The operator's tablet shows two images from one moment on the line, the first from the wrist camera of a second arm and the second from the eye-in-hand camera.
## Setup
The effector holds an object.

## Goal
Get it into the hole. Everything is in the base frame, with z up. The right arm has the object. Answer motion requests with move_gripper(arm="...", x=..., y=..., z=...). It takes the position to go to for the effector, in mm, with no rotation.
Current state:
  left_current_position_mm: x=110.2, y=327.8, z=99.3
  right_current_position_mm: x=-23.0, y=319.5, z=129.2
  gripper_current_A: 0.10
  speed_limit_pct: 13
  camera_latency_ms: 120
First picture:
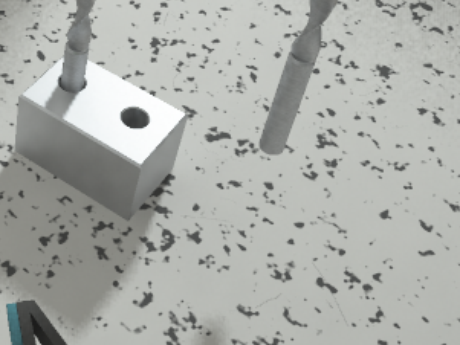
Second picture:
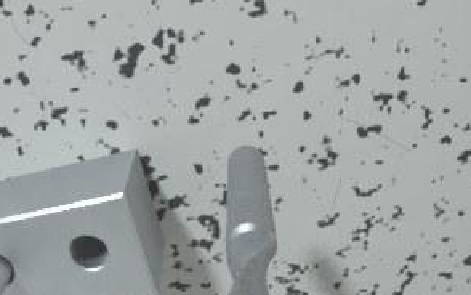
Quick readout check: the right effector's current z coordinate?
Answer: 129.2 mm

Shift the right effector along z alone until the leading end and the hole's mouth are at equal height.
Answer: move_gripper(arm="right", x=-23.0, y=319.5, z=126.8)

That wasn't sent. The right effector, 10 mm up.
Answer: move_gripper(arm="right", x=-23.0, y=319.5, z=139.2)
